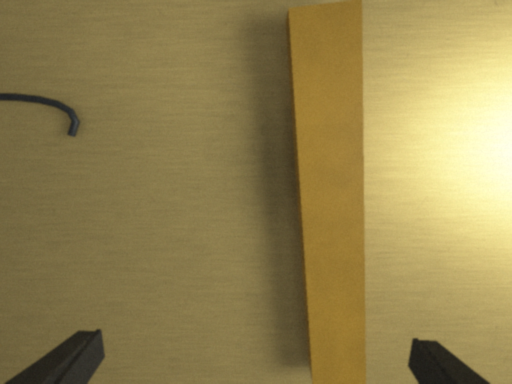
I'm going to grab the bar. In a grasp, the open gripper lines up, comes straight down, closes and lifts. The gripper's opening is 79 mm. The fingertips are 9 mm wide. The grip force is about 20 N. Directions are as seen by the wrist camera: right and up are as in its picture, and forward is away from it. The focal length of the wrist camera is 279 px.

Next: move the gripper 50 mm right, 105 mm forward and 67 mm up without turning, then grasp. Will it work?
Yes.
